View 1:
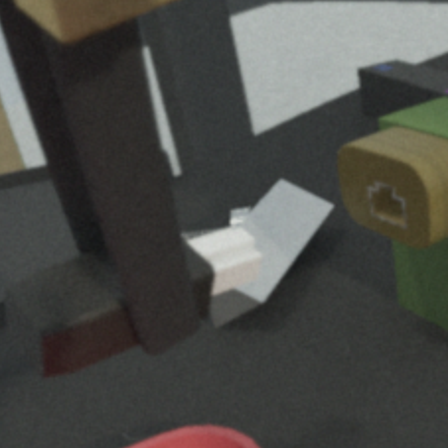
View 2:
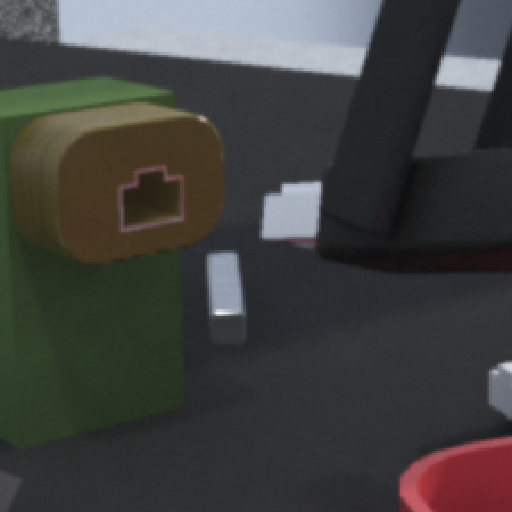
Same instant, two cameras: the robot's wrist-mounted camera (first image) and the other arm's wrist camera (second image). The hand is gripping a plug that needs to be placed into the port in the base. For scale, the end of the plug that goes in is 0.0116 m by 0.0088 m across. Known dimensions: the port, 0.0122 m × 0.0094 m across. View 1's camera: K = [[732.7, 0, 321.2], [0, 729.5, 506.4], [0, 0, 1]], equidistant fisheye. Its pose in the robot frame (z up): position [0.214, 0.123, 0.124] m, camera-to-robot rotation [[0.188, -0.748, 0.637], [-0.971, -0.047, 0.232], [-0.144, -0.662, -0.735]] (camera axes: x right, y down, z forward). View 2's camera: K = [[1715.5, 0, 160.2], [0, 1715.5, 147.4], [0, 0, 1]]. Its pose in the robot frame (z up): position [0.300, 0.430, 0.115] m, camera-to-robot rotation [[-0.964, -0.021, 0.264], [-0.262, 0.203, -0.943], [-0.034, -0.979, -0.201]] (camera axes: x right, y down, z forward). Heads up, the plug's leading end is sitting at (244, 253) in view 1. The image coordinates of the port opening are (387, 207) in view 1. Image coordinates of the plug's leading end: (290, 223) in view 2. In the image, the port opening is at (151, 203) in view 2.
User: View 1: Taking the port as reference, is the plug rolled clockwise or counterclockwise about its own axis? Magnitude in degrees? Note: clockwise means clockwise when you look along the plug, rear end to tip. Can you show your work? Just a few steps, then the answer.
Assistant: Across its tip, its midline runs from (241, 268) to (247, 237)
Matched to the port, that would run from (245, 271) to (243, 234)
So it's rolled about 19° clockwise
Answer: Clockwise, 19°
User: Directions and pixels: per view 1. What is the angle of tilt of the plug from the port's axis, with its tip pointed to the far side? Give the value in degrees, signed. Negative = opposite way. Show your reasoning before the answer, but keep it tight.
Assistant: If it were straight, the plug would be seen about 67° from end-on
It's seen about 55° from end-on
Its rear end leans 67 - 55 = 12° to the near side, so its tip points to the far side
Answer: 12
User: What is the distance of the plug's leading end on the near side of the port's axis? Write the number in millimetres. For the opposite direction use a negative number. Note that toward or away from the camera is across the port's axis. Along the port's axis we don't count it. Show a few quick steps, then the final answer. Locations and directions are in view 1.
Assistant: View 1: tip at (244, 253), port at (387, 207)
View 2: tip at (290, 223), port at (151, 203)
Let g be the gap along the axis, d the offset away from view 1's camera, and s the offset downward in view 1
s ≈ -4.2 mm
In view 1 it looks 32.5 mm out along the axis: 0.82 g + 0.57 d + 0.01 s = 32.5
In view 2 it looks 21.2 mm out along the axis: 0.57 g - 0.48 d + 0.67 s = 21.2
Solving: g = 40.8 mm, d = -1.6 mm
Answer: 1.6
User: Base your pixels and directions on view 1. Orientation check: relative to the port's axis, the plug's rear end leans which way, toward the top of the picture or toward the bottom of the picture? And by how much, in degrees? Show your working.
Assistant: Tip at (244, 253)
50 mm back along its center line: (39, 327)
If it were straight, that would be at (41, 359)
The difference has a component of 27.5 px toward the top of the picture
At about 5.01 px/mm, that's 27.5 / 5.01 = 5.5 mm
Its rear end leans asin(5.5 / 50) = 6° that way, so its tip points toward the bottom of the picture
Answer: Up, 6°
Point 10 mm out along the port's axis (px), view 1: (356, 221)
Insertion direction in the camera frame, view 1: [0.79, -0.53, 0.32]
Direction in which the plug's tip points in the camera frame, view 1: [0.72, -0.45, 0.54]
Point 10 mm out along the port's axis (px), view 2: (183, 213)
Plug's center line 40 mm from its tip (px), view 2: (492, 213)
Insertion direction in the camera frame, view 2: [-0.55, -0.15, 0.82]
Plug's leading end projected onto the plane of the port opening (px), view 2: (147, 179)
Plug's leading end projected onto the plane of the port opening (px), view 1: (383, 190)
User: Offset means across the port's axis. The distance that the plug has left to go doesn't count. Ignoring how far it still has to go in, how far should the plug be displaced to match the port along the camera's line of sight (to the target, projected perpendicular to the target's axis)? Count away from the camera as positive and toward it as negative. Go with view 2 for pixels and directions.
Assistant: +2.5 mm
